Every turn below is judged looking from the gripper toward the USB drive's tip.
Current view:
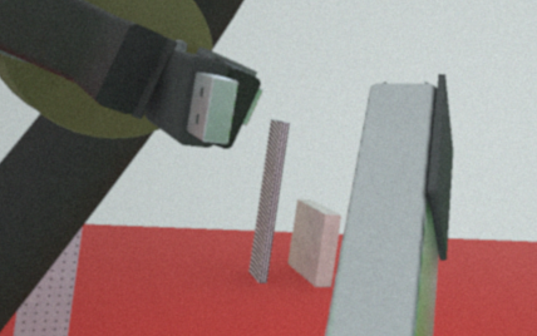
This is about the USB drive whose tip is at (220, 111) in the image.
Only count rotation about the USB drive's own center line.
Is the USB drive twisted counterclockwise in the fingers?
No
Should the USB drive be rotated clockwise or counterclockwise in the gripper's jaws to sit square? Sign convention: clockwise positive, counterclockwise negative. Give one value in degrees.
-14
